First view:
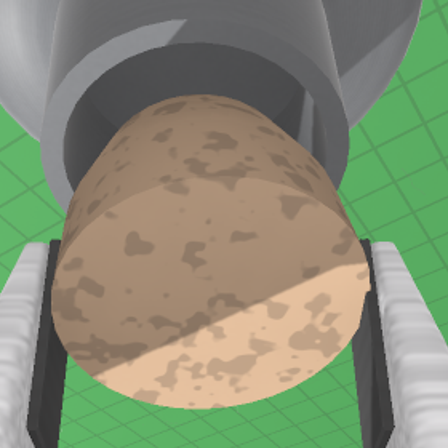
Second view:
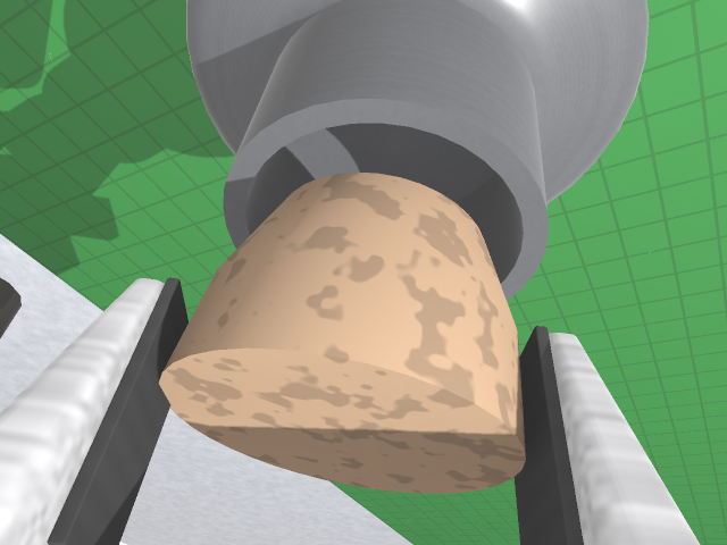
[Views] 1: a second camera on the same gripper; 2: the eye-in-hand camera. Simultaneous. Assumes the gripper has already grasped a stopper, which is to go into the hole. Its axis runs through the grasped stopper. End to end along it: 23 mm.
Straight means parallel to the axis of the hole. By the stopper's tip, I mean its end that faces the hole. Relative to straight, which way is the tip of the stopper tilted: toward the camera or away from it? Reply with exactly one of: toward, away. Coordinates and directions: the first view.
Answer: away
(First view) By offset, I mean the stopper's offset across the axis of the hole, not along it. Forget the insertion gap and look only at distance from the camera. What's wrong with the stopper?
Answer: Too far from the camera.
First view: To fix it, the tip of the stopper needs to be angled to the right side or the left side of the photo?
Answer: It needs to be angled to the right side.
